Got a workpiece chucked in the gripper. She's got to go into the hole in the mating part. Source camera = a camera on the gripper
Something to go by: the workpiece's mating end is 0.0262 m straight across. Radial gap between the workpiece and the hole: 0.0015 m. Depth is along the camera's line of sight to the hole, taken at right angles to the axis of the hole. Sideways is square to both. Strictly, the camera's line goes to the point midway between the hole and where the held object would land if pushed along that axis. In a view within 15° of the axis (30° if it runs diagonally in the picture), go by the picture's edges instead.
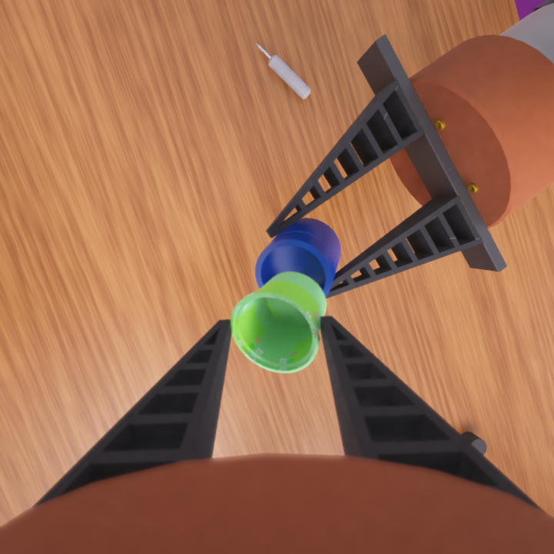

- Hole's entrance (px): [292, 276]
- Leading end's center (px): [294, 301]
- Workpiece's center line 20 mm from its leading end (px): [277, 327]
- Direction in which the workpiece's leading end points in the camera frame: [0.36, -0.42, 0.83]
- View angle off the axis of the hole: 28°

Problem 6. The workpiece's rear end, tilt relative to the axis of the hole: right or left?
Left

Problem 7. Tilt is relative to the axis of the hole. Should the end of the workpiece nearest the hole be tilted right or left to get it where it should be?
left

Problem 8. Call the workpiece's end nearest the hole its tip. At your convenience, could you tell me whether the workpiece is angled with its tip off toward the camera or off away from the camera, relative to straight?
Toward

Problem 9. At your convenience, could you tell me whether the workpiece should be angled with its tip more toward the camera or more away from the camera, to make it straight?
Away

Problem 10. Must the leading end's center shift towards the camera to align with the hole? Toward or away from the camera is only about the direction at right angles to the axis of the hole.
Yes

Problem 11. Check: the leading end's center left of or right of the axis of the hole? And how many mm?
Right, 5.7 mm

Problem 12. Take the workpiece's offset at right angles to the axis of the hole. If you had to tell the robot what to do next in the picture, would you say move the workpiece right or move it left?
I'd say move it left.
